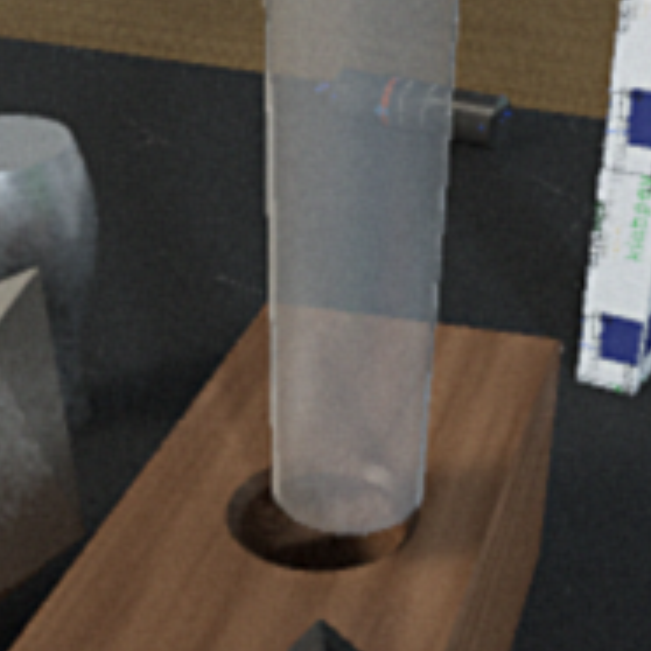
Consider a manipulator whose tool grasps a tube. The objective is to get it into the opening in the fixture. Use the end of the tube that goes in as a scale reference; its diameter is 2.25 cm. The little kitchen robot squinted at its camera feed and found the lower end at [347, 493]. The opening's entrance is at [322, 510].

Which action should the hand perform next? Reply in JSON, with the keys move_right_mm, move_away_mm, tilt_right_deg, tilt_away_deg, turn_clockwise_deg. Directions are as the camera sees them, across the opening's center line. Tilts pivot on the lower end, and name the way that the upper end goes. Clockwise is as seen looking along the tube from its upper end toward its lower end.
{"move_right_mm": -3.9, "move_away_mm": 3.9, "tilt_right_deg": -2, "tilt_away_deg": 0, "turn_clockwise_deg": 0}
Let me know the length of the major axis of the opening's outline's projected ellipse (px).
169
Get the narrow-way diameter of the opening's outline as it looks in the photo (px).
100
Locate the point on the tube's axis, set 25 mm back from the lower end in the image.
[352, 347]
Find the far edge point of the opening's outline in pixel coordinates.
[322, 463]
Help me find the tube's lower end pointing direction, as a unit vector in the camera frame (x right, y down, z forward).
[-0.01, 0.78, 0.63]
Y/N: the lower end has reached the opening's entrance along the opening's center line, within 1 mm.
no
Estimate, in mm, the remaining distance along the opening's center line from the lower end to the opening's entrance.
6.1 mm
